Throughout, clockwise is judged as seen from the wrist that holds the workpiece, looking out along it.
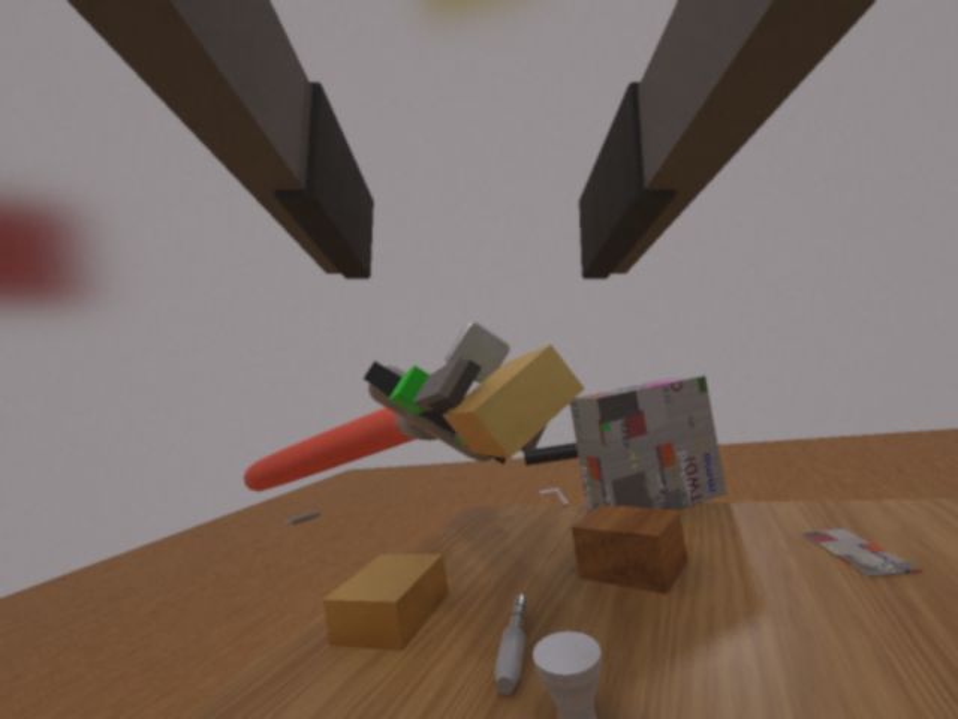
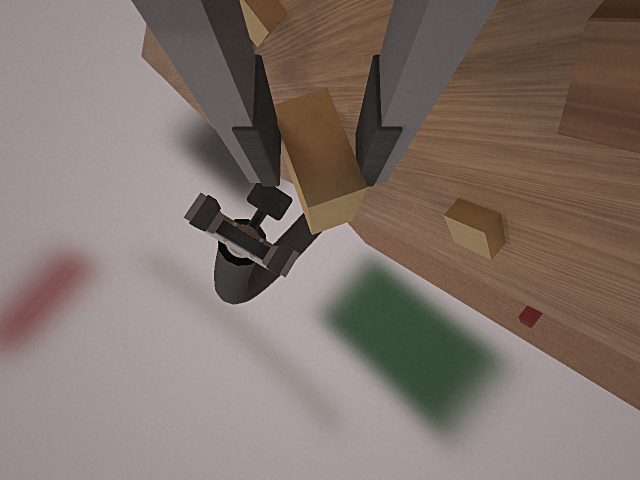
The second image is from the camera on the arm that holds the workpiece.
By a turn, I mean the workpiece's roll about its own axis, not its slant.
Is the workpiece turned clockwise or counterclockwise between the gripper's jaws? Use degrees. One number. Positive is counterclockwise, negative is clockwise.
+20
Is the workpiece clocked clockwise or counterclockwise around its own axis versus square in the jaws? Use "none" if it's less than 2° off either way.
Counterclockwise
